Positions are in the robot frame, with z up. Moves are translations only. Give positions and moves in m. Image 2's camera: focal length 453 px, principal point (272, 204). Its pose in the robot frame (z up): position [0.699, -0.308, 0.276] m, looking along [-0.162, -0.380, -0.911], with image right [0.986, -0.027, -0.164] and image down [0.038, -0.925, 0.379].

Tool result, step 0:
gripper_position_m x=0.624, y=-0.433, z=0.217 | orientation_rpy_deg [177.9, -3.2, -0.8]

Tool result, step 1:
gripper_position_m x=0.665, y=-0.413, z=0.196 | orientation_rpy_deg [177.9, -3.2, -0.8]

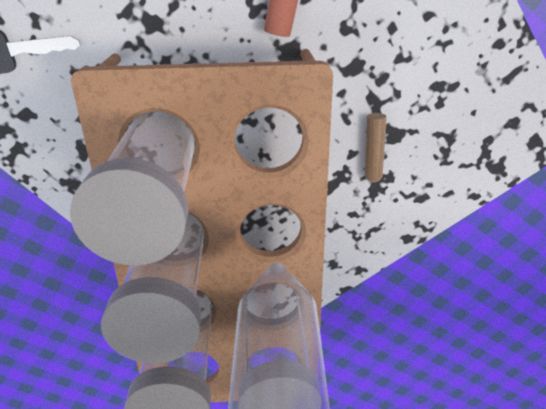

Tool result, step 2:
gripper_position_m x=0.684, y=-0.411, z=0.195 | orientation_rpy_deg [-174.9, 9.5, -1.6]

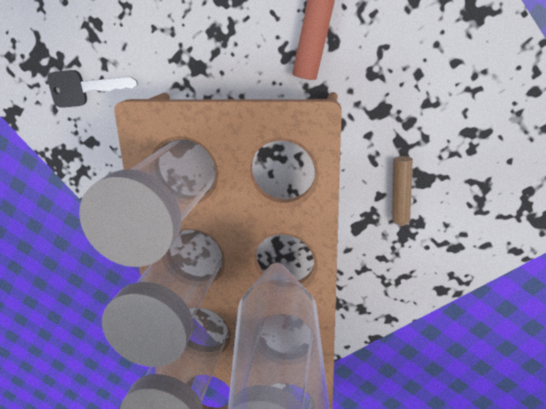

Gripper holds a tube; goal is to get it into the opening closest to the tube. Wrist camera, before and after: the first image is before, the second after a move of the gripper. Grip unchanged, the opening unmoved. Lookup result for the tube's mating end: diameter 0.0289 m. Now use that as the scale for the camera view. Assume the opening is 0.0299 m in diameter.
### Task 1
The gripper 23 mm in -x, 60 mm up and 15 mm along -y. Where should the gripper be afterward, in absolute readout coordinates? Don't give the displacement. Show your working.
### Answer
Now at x=0.684, y=-0.411, z=0.195
Move by x=-0.023, y=-0.015, z=0.060
x: 0.684 - 0.023 = 0.661
y: -0.411 - 0.015 = -0.426
z: 0.195 + 0.060 = 0.255
=> x=0.661, y=-0.426, z=0.255
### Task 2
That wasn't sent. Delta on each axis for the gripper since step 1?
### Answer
x=0.019, y=0.002, z=-0.001
